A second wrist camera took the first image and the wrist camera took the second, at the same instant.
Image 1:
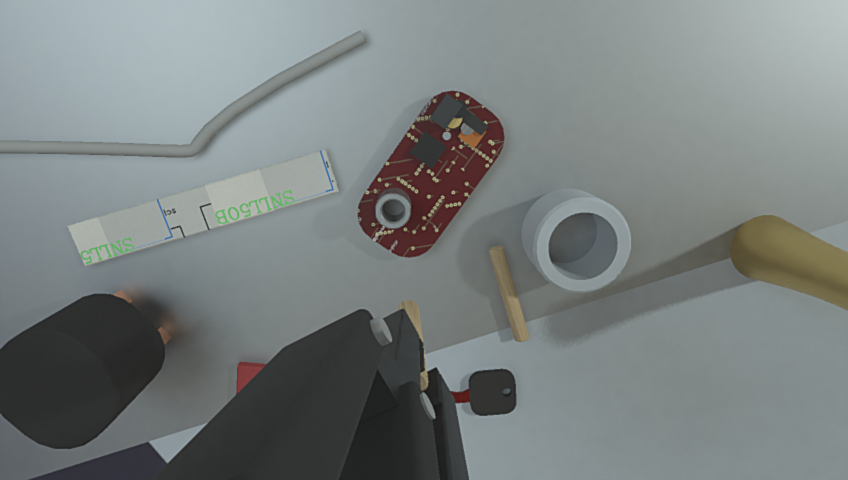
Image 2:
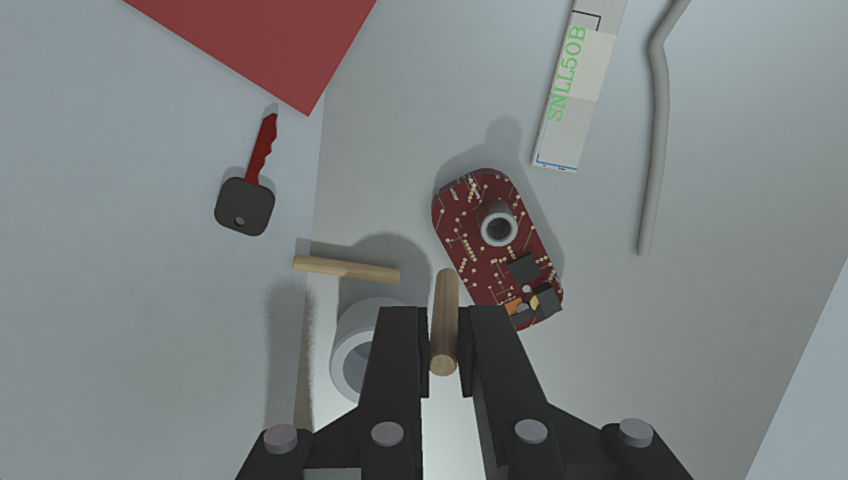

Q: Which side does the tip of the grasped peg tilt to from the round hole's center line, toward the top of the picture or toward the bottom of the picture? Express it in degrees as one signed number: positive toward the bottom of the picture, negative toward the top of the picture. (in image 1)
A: -4
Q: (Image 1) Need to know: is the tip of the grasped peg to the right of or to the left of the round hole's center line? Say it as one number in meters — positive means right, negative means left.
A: +0.0057
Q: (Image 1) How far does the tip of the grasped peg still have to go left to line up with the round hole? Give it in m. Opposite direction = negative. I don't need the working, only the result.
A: +0.0057
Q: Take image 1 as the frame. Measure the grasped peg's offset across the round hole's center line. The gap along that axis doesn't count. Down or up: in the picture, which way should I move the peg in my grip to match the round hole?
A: up
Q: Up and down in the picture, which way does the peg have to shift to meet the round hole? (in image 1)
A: Up
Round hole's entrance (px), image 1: x=392, y=211
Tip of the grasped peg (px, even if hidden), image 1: x=408, y=308
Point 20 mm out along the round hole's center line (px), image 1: x=390, y=221
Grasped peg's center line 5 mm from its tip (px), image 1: x=408, y=316
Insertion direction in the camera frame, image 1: [-0.02, -0.22, 0.98]
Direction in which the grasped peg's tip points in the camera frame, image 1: [-0.06, -0.30, 0.95]
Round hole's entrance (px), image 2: x=499, y=229
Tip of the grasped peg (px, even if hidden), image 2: x=447, y=277
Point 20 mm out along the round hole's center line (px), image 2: x=508, y=252
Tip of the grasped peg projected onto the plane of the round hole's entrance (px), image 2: x=439, y=218
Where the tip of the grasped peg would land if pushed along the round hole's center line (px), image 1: x=408, y=265
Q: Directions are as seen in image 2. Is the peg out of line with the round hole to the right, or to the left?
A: left
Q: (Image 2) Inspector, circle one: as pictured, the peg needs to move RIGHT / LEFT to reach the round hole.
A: Right
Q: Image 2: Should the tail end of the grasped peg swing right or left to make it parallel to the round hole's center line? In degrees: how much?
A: 5° right
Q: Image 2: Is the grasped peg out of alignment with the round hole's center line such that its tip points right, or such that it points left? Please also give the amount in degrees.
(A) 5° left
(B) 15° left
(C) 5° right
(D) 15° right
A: C
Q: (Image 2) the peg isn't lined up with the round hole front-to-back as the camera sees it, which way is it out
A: forward, toward the camera
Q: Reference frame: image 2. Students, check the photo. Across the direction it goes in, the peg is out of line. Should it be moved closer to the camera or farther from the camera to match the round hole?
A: Farther
